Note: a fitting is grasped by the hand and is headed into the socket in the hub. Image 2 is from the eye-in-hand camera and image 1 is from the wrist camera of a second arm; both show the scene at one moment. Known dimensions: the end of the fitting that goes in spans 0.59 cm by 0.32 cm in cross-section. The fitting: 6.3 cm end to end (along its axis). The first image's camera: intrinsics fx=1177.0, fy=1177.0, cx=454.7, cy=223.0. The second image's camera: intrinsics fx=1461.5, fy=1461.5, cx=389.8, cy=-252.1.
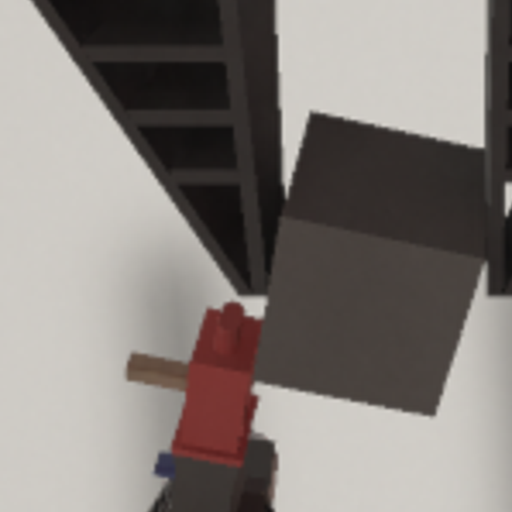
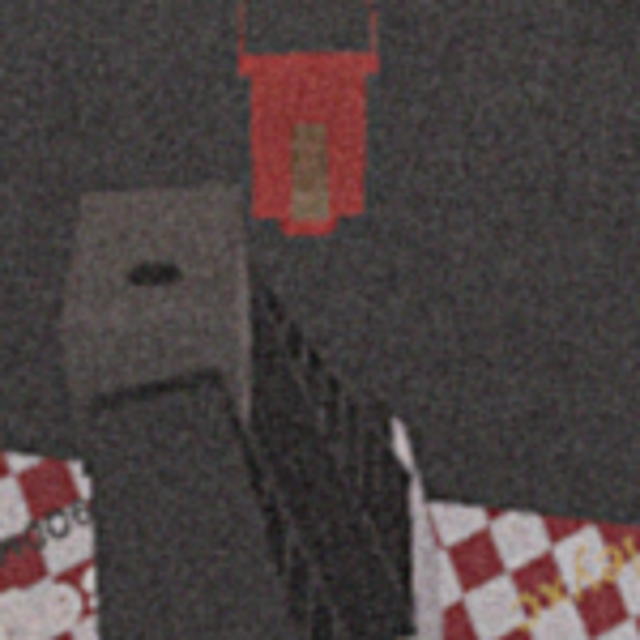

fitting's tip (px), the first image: (231, 315)
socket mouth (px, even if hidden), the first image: (314, 338)
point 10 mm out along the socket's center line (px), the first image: (302, 396)
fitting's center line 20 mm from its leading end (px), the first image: (218, 410)
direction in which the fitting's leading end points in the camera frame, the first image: [0.22, -0.74, -0.64]
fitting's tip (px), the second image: (307, 224)
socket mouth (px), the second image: (154, 271)
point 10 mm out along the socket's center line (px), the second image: (146, 201)
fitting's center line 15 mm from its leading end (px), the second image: (307, 102)
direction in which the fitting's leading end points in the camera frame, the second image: [-0.02, 0.91, 0.41]
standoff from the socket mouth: 16.3 mm
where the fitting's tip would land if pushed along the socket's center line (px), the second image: (313, 344)
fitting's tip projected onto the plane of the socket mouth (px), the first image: (245, 224)
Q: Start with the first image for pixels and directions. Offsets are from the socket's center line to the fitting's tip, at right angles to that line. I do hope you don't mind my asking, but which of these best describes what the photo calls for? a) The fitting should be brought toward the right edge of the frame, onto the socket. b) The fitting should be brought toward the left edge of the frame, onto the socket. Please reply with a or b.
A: a
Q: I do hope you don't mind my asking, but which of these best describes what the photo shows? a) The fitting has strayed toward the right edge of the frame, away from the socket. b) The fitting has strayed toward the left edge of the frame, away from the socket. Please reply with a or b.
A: b
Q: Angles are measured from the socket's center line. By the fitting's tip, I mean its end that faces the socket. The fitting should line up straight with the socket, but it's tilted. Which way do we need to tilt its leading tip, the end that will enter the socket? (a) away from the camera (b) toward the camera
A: a
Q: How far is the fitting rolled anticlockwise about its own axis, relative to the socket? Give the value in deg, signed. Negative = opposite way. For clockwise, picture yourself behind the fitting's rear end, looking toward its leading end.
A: 0
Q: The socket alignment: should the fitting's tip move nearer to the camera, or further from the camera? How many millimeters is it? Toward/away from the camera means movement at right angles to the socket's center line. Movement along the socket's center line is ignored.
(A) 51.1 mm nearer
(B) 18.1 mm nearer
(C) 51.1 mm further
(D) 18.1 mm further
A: B
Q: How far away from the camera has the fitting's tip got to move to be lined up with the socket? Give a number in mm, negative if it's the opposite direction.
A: -18.1
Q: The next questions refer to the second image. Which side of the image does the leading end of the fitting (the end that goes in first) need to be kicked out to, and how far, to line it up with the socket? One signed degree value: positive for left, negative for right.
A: -2°
